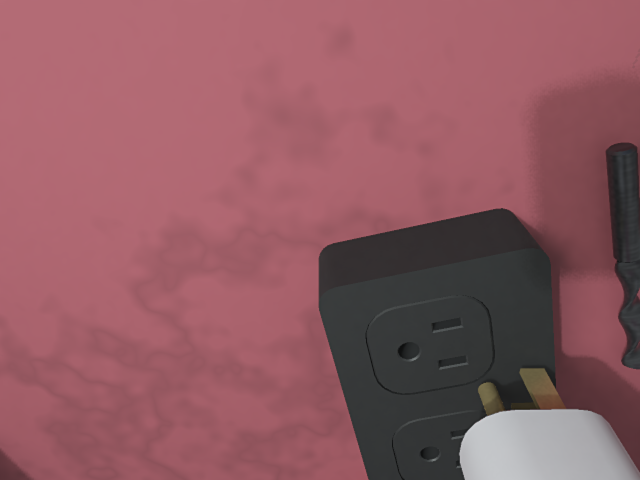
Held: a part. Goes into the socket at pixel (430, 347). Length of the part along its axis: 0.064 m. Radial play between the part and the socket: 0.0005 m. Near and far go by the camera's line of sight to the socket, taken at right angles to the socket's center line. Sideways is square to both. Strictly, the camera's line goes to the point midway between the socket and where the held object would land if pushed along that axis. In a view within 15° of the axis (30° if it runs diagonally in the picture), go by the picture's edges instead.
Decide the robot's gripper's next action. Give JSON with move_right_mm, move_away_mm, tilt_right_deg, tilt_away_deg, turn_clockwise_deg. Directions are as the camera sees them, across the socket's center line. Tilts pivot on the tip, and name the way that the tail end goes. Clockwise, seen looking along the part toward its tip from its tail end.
{"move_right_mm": -15.3, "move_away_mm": -19.0, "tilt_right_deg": 0, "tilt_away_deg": -3, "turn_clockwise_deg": -14}
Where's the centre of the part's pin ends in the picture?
(507, 387)
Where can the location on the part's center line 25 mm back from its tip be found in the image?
(543, 467)
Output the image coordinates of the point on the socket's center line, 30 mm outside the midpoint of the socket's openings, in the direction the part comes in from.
(457, 437)
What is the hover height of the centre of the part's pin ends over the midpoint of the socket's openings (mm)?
2.5 mm
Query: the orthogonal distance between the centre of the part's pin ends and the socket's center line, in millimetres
24.4 mm
